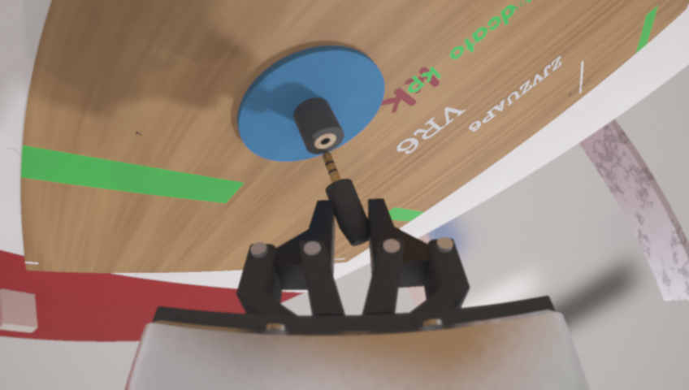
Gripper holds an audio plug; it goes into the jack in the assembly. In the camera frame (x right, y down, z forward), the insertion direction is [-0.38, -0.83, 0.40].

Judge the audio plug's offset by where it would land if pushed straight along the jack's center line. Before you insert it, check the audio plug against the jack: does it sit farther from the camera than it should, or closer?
Farther

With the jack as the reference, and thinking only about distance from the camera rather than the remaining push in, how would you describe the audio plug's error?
Further from the camera than the target

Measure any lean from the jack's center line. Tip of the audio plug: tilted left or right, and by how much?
Right by 3°

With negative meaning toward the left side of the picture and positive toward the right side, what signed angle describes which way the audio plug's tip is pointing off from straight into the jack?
+3°

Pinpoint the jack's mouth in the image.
(325, 141)

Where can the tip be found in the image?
(326, 154)

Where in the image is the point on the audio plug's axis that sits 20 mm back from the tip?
(344, 201)

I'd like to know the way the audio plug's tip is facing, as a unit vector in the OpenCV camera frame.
[-0.34, -0.86, 0.38]

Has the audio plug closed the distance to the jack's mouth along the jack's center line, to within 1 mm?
yes

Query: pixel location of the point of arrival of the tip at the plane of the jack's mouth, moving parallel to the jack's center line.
(325, 153)

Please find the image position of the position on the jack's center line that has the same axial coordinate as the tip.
(325, 141)
